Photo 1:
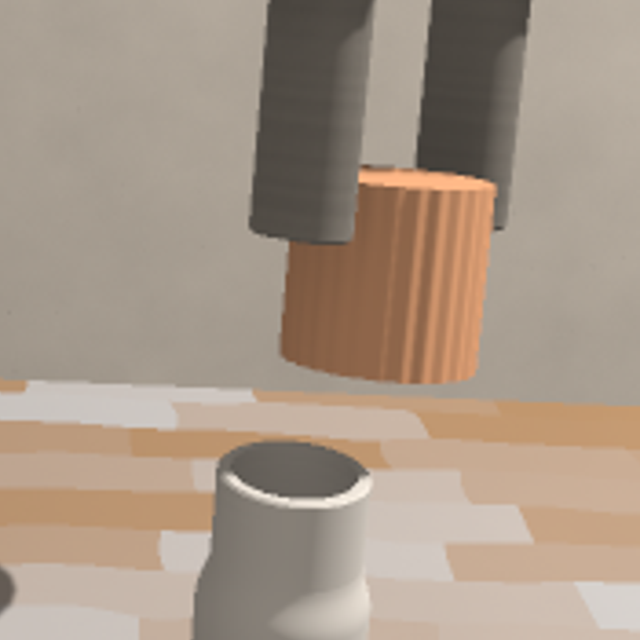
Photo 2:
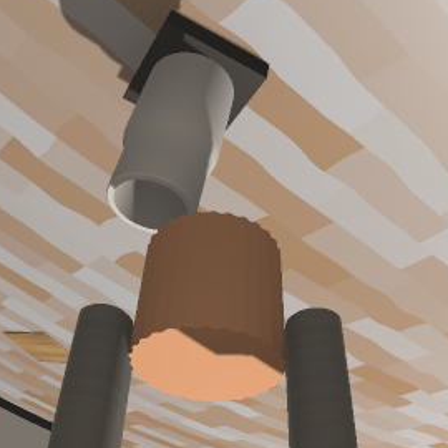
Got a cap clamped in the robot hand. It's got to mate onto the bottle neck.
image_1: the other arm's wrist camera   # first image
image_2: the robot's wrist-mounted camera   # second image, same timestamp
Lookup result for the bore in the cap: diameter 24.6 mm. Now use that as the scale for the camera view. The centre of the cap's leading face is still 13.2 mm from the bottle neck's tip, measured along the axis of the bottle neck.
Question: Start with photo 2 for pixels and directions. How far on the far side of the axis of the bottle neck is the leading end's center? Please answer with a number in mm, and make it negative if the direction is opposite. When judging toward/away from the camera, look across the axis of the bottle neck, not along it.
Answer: -4.9

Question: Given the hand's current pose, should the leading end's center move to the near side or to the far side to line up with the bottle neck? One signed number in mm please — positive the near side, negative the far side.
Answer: -4.9

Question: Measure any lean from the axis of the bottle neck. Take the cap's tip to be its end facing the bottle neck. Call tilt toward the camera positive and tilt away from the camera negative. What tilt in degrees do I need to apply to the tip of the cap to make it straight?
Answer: +8°

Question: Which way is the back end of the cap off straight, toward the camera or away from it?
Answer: Toward the camera, by 8°.

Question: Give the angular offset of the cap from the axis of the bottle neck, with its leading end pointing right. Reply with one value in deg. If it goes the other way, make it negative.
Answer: -6

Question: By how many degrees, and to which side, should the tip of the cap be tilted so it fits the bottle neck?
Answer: 6° to the right
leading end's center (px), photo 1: [376, 361]
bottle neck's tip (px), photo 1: [294, 471]
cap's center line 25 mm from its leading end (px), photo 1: [392, 200]
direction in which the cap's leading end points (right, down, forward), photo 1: [-0.07, 0.99, 0.15]
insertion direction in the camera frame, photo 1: [-0.05, 0.95, 0.31]
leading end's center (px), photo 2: [213, 258]
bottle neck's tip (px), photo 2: [150, 206]
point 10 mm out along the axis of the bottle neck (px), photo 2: [139, 237]
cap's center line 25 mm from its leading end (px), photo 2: [208, 352]
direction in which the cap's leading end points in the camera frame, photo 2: [0.00, -0.51, 0.86]
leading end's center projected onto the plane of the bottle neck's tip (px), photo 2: [223, 214]
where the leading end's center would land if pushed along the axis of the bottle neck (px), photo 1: [368, 439]
